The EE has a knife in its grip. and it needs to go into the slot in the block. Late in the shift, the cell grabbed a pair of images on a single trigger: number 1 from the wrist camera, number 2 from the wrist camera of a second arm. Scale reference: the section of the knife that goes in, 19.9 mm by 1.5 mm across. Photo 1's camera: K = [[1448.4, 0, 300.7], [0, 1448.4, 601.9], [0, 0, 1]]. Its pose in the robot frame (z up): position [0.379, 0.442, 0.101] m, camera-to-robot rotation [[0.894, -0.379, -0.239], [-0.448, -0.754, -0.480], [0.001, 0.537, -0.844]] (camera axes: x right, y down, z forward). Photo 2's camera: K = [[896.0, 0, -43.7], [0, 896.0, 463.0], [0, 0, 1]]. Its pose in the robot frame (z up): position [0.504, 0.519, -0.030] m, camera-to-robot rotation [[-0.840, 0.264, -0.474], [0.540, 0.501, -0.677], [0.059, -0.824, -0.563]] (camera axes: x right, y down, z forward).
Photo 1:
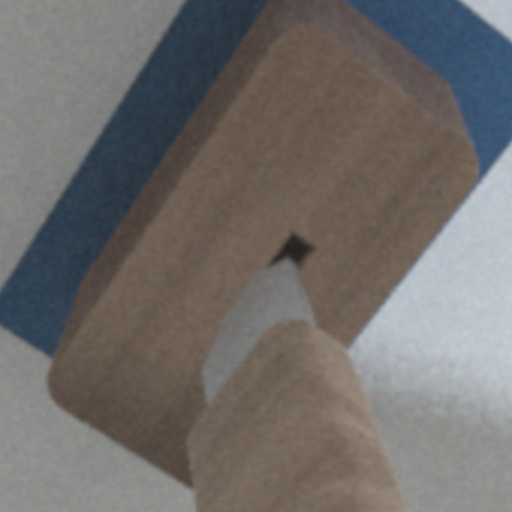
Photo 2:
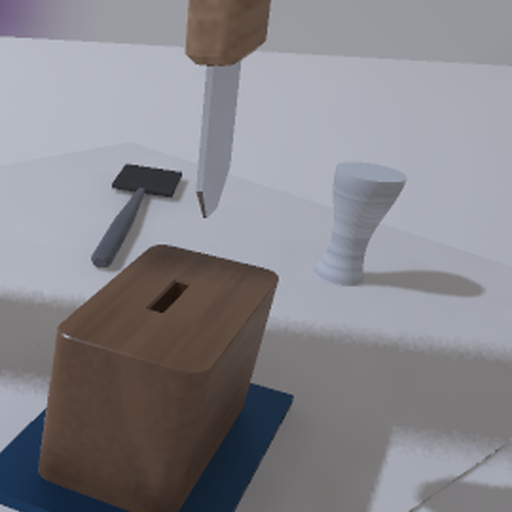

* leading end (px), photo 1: (242, 296)
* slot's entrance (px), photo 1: (261, 296)
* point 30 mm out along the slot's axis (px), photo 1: (256, 371)
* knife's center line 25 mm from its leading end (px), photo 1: (260, 369)
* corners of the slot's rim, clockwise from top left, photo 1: (291, 233), (312, 248), (231, 355), (212, 342)
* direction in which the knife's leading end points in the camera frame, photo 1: [-0.12, -0.55, 0.83]
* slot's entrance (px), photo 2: (169, 295)
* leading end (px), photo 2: (210, 212)
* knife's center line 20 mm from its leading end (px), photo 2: (218, 124)
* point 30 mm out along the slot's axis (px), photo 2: (194, 178)
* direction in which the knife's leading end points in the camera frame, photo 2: [0.06, 0.83, 0.56]
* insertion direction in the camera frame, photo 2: [-0.06, 0.82, 0.56]
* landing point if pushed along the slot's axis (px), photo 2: (188, 310)
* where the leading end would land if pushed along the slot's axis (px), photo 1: (247, 239)
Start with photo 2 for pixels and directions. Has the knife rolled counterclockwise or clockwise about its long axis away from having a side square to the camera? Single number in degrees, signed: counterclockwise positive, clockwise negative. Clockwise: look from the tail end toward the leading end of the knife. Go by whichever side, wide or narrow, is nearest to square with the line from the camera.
-16
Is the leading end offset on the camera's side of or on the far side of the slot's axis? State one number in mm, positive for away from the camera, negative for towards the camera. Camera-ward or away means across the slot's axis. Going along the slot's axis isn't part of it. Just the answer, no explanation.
-7.8
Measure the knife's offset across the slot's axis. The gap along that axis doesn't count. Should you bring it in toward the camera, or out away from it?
Out away from it
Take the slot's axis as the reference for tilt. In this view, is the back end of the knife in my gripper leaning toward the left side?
Yes
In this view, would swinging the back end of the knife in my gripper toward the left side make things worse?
Yes
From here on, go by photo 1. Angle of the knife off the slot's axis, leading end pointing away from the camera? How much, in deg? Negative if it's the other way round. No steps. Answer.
0
